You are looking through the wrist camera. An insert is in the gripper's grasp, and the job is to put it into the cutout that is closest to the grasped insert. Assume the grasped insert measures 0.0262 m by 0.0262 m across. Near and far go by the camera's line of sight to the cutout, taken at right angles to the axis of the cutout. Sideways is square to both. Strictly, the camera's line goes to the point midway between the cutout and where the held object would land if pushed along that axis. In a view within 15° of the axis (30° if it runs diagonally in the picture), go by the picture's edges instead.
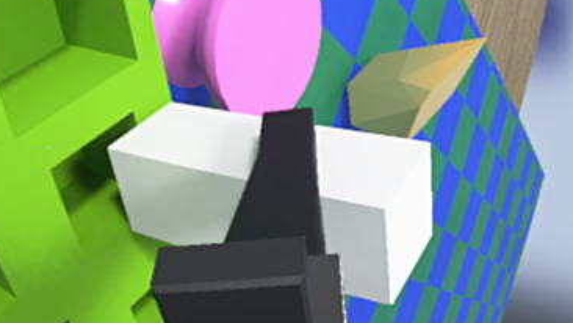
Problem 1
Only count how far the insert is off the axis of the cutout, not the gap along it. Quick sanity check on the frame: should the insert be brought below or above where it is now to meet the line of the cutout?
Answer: Below
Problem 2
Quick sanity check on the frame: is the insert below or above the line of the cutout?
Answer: Above
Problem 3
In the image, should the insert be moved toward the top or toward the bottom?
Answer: Bottom
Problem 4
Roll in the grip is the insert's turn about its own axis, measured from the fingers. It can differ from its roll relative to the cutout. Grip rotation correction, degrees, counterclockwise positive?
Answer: +3°
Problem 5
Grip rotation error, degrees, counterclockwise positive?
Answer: -3°
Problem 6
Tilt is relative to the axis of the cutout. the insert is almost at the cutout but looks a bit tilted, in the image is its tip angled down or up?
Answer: its tip is angled down.
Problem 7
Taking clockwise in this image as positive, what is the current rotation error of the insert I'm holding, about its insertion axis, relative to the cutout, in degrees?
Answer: +3°
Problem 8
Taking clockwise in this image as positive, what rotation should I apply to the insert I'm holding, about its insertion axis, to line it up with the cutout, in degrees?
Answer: -3°
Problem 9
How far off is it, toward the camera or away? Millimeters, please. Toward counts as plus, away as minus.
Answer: -11 mm
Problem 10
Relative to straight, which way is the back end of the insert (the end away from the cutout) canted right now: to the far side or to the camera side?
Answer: Far side
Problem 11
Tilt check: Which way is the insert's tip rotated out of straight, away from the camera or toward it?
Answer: The tip is rotated 2° toward the camera.
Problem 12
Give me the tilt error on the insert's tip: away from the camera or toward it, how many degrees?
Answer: Toward the camera, 2°
